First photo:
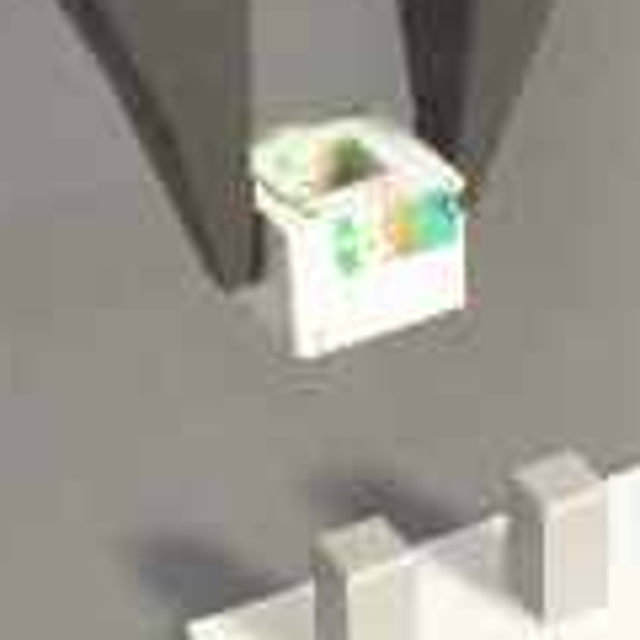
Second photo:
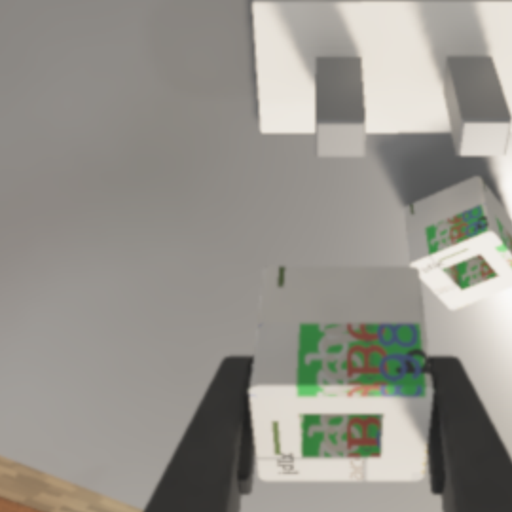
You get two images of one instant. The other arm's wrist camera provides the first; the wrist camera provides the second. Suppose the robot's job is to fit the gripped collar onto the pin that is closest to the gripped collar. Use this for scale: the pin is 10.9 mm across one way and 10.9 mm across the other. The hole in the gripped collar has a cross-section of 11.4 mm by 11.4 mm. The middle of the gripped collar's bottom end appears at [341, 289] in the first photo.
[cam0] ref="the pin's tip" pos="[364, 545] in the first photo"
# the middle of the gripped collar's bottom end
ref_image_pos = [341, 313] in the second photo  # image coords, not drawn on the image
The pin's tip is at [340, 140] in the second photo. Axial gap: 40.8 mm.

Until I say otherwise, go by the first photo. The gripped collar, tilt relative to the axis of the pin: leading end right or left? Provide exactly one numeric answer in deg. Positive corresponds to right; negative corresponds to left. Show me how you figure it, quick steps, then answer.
Leading end at [341, 289]
10 mm back along its center line: [336, 222]
If it were straight, that would be at [338, 222]
The difference has a component of 2.5 px left
At about 7.93 px/mm, that's 2.5 / 7.93 = 0.3 mm
Its rear end leans asin(0.3 / 10) = 2° that way, so its leading end points right
=> 2

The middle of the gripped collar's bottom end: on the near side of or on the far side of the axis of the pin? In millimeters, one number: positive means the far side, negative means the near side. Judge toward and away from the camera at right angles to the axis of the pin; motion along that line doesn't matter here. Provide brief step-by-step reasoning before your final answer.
The first photo: leading end at [341, 289], pin at [364, 545]
The second photo: leading end at [341, 313], pin at [340, 140]
Let g be the gap along the axis, d the offset away from the first photo's camera, and s the offset to the right in the first photo
s ≈ -1.8 mm
In the first photo it looks 32.8 mm out along the axis: 0.77 g + 0.64 d = 32.8
In the second photo it looks 27.0 mm out along the axis: 0.71 g - 0.62 d + 0.32 s = 27.0
Solving: g = 40.8 mm, d = 2.2 mm
=> 2.2
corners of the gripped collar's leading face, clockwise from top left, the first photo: [217, 274], [379, 222], [469, 304], [299, 361]
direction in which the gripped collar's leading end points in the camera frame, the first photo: [0.08, 0.85, 0.52]
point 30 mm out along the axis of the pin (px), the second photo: [343, 265]
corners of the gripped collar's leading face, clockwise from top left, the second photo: [262, 264], [419, 264], [412, 358], [270, 358]
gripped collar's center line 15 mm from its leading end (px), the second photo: [341, 411]
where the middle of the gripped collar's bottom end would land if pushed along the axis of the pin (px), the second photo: [337, 130]
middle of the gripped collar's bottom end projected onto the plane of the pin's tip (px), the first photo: [350, 535]

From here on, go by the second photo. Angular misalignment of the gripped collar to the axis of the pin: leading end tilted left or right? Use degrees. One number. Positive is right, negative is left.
1

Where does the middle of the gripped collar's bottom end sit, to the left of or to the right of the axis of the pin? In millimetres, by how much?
left, 0.6 mm
